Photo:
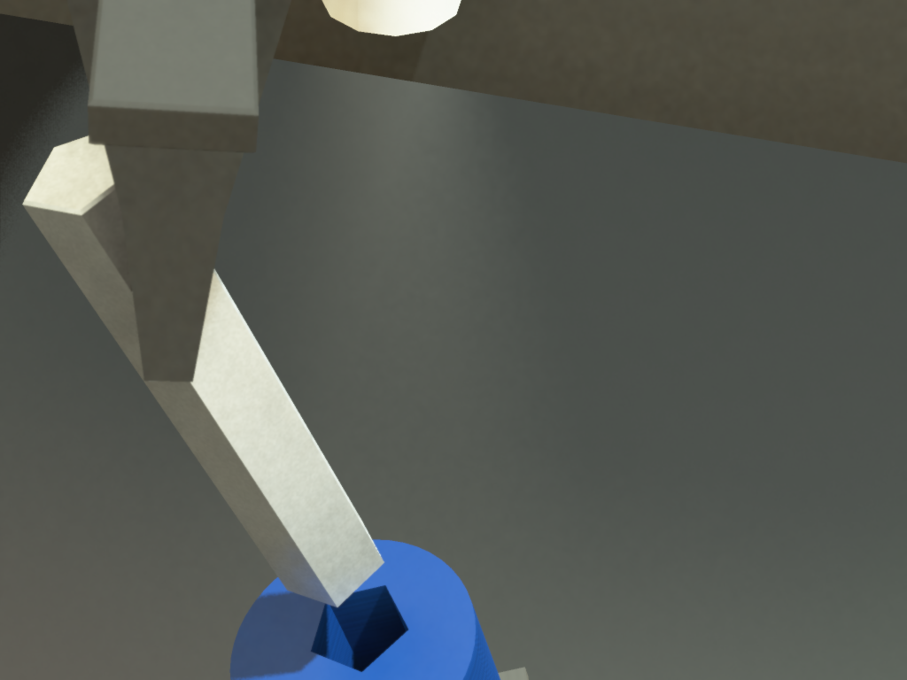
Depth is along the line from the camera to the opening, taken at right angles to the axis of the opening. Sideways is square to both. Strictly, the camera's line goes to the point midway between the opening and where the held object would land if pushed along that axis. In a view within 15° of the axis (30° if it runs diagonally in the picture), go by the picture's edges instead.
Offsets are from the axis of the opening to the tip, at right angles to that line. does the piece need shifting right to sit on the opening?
no
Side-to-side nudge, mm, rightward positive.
-1.4 mm
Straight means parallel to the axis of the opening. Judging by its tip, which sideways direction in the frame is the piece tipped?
Right
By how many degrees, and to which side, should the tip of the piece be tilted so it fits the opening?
4.4° to the left
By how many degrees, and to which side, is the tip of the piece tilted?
4.4° to the right
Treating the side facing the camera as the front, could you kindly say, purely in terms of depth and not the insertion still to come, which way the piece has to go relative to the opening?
Toward the front
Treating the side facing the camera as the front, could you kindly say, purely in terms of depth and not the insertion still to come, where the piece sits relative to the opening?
Behind it
